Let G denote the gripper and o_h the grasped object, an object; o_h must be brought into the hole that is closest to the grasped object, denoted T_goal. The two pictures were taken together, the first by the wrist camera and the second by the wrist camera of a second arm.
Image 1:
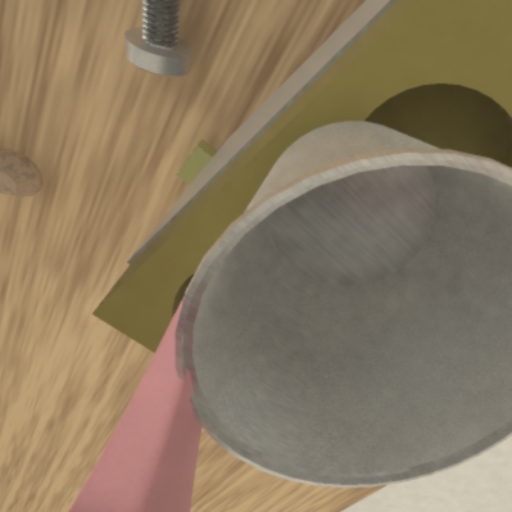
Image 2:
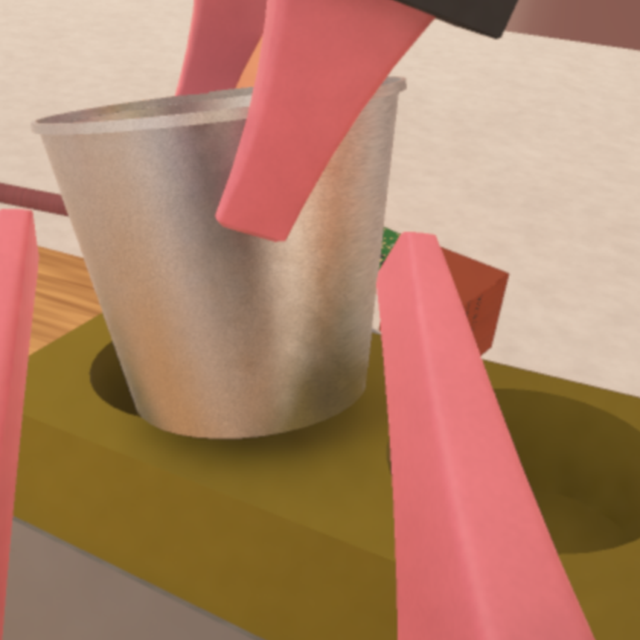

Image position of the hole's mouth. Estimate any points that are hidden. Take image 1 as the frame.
(435, 182)

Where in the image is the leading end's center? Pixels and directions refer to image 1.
(354, 212)

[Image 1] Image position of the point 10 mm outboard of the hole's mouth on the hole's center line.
(439, 196)

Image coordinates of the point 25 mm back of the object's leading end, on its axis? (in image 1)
(367, 253)

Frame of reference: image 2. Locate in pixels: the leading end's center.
(250, 388)

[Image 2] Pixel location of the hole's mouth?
(197, 361)

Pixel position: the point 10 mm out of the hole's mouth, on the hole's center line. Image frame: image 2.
(194, 327)

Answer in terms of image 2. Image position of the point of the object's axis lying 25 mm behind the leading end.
(238, 284)

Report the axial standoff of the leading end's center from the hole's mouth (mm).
4.7

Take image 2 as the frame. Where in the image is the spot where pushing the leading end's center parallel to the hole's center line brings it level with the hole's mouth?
(251, 405)

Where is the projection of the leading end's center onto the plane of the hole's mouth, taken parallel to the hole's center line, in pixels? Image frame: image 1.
(354, 205)

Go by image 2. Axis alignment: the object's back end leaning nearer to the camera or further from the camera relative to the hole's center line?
Further

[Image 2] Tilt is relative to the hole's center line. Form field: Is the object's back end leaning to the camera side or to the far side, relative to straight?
The back end leans 10° to the far side.

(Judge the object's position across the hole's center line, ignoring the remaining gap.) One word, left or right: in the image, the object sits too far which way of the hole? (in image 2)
right

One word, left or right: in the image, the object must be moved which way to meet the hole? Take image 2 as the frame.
left

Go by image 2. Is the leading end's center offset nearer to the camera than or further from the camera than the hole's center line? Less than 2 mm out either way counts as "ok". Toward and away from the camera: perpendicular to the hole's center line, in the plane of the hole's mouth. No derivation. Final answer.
Nearer

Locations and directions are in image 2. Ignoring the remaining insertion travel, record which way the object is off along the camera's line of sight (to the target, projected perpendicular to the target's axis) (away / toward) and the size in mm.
Toward, 22.8 mm

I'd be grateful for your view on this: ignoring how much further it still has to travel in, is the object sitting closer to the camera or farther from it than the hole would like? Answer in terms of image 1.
farther

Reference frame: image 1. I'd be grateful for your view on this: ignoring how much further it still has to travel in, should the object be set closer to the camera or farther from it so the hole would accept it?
closer
